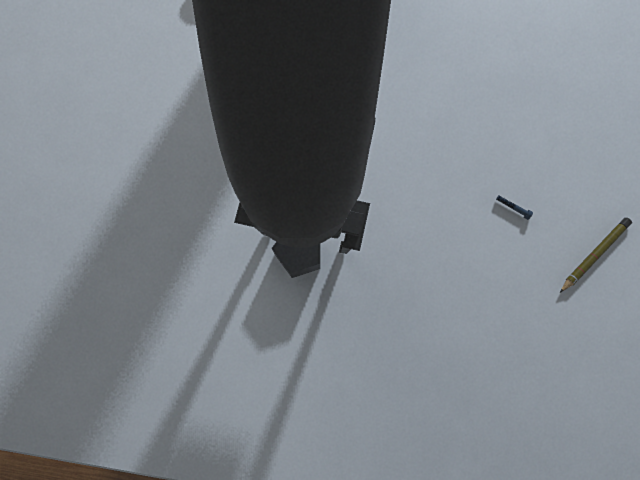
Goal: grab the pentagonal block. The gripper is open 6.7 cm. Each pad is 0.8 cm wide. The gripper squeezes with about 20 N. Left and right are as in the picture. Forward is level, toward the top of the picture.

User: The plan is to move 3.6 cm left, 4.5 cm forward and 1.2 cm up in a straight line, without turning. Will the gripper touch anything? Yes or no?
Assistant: No
